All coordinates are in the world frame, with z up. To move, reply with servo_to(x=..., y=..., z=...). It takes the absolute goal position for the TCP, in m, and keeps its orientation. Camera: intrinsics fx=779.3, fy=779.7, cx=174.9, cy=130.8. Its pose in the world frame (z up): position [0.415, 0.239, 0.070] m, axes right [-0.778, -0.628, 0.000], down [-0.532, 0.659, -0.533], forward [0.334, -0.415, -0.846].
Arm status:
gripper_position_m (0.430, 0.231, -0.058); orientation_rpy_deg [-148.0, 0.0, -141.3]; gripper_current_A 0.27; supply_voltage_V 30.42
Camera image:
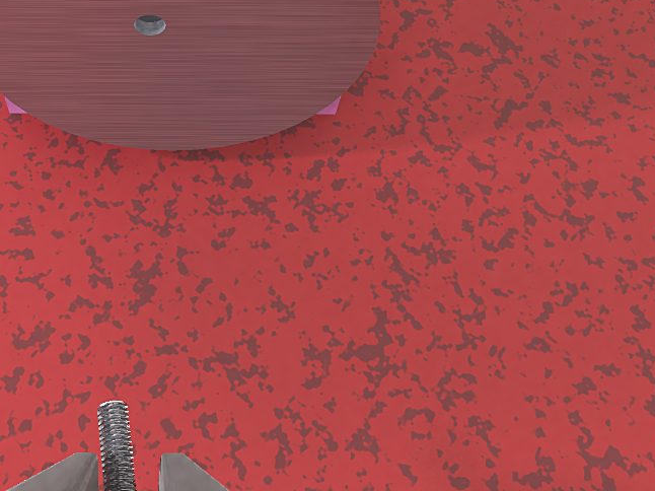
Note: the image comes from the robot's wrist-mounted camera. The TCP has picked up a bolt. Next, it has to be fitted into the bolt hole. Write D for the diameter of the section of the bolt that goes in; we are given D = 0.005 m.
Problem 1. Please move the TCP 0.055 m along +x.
servo_to(x=0.485, y=0.231, z=-0.058)
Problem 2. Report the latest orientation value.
[-148.0, 0.0, -141.3]
